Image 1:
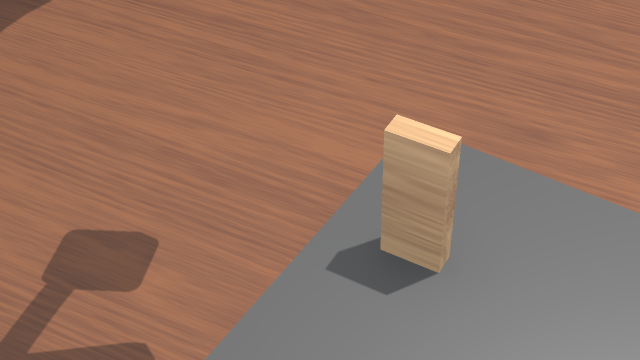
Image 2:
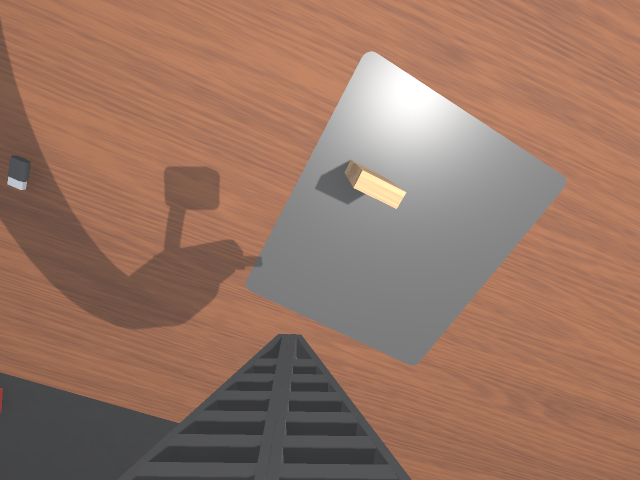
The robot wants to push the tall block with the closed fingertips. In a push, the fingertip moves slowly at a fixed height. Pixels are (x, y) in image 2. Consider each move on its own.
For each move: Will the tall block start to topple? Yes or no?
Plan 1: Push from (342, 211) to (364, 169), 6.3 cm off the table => Yes
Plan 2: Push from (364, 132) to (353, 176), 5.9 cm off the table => Yes
